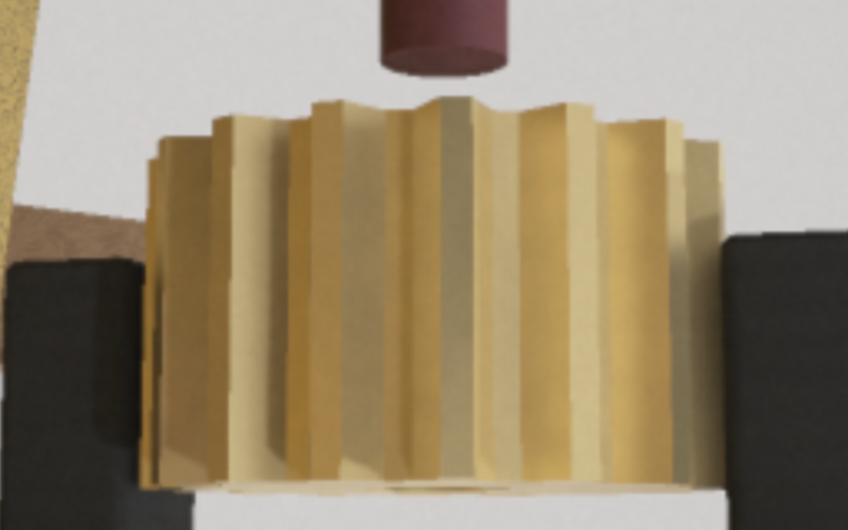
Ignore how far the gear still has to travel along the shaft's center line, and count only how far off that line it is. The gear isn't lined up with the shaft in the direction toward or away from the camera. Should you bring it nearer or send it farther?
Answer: Nearer
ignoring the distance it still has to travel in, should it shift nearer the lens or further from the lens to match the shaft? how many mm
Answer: nearer the lens, 1.7 mm
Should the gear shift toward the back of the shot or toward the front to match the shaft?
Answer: Toward the front
